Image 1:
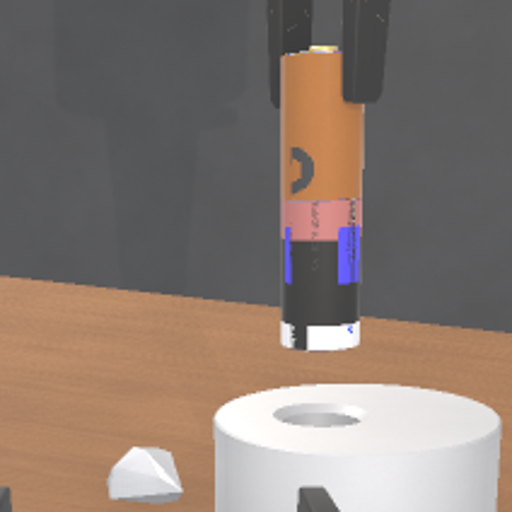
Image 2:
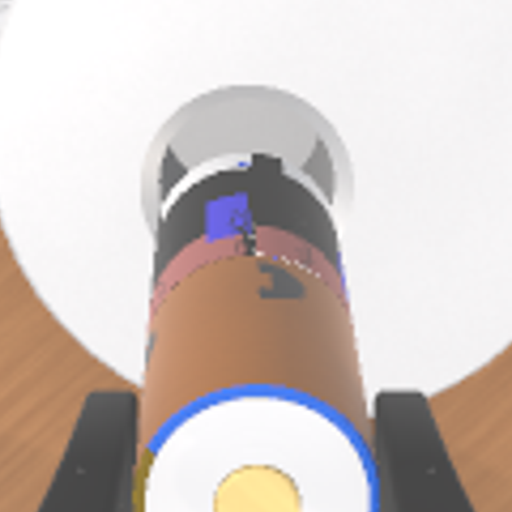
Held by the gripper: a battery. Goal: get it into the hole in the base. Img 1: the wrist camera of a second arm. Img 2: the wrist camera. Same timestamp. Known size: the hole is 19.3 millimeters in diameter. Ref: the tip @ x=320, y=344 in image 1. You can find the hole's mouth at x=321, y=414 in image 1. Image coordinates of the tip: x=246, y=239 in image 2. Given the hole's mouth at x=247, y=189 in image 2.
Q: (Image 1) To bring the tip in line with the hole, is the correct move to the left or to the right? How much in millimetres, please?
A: 0 mm

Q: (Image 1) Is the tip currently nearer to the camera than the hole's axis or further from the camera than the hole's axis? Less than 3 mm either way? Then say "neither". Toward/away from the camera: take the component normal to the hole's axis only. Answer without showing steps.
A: neither

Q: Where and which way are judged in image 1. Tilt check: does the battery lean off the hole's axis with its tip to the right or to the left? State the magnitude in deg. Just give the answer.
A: 0°

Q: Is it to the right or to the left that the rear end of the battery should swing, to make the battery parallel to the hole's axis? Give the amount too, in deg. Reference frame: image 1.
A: 0°
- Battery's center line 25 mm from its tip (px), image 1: x=321, y=237
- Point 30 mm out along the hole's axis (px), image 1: x=322, y=290
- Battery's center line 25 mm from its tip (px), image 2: x=249, y=321
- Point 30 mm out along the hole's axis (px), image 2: x=252, y=275
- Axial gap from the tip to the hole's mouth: 17 mm
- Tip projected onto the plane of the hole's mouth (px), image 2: x=243, y=192
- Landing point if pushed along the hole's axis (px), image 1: x=319, y=414

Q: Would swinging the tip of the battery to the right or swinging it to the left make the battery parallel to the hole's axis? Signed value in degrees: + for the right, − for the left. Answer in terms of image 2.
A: 0
